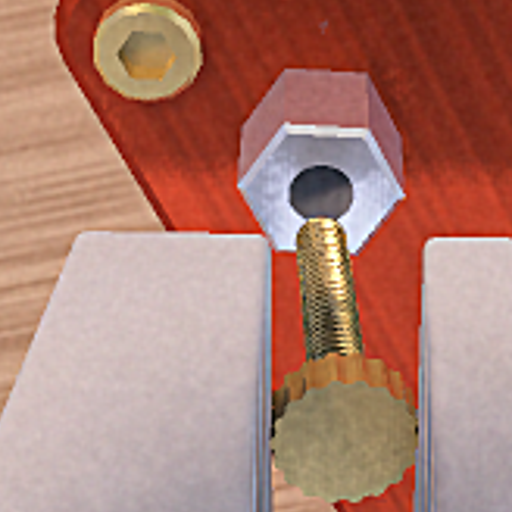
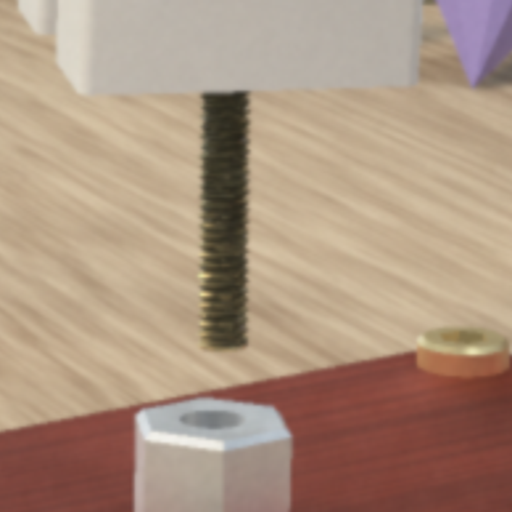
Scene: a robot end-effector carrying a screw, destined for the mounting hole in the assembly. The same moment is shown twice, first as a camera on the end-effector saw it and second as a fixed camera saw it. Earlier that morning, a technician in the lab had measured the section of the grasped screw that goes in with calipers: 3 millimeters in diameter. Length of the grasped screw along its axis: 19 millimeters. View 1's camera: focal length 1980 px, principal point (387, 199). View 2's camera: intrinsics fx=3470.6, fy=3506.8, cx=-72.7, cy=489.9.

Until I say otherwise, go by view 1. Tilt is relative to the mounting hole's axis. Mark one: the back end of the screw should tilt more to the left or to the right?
left
